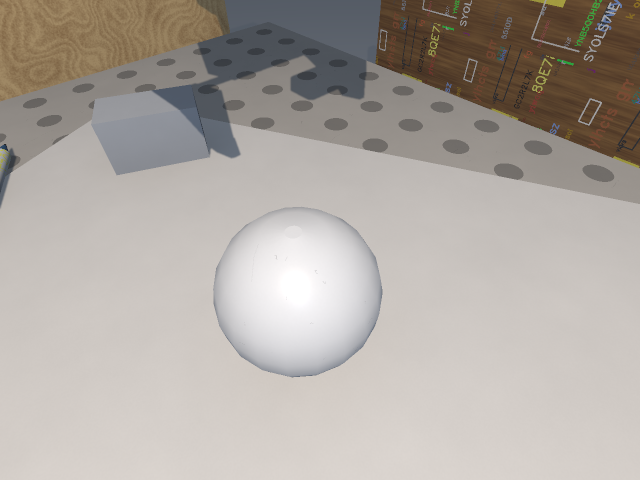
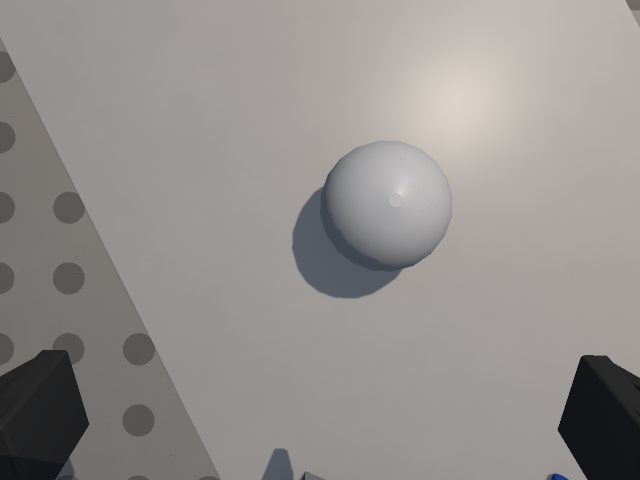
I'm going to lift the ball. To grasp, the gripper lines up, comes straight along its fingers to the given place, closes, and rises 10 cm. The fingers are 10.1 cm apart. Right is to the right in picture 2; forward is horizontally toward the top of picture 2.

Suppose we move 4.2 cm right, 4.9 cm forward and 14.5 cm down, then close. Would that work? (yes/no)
yes

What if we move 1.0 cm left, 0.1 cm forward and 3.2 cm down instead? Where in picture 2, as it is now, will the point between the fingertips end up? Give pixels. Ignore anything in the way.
(286, 349)

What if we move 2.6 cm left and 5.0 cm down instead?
(241, 338)

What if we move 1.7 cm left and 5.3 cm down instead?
(270, 336)

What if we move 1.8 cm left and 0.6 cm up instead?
(231, 400)

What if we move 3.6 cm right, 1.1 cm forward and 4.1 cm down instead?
(442, 309)
